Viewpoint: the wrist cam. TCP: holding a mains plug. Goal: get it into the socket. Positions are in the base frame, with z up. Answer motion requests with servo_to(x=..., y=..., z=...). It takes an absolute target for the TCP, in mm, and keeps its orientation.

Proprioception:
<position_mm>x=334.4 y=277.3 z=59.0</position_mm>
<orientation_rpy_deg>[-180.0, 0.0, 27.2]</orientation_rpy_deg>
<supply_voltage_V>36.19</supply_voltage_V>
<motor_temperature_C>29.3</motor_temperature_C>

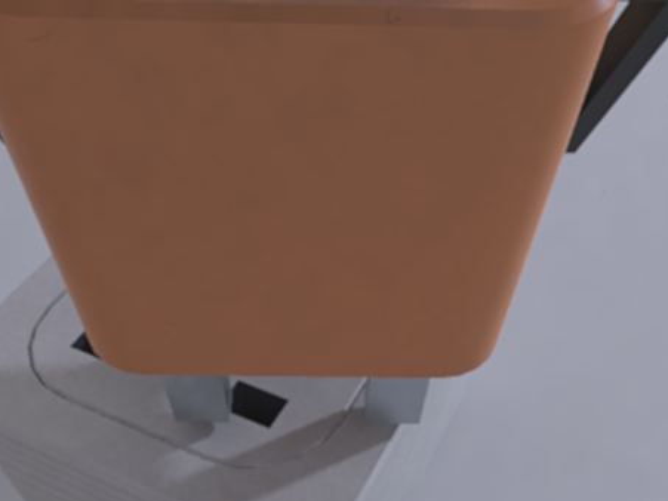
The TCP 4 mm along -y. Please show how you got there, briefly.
Now at x=334.4 y=277.3 z=59.0
Move by x=0.0 y=-4.0 z=0.0
x: 334.4 + 0.0 = 334.4
y: 277.3 - 4.0 = 273.3
z: 59.0 + 0.0 = 59.0
Final answer: servo_to(x=334.4, y=273.3, z=59.0)

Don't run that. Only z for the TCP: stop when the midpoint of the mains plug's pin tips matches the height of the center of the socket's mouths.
servo_to(x=334.4, y=277.3, z=57.8)
